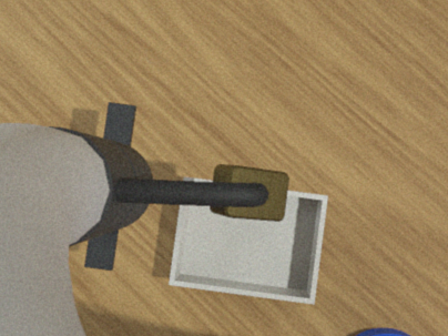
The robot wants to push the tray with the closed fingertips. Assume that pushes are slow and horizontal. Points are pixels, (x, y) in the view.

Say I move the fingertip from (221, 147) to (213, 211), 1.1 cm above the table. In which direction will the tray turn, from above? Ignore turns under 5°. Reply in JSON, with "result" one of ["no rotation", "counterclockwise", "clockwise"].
{"result": "counterclockwise"}

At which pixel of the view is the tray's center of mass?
(249, 237)

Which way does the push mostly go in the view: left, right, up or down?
down
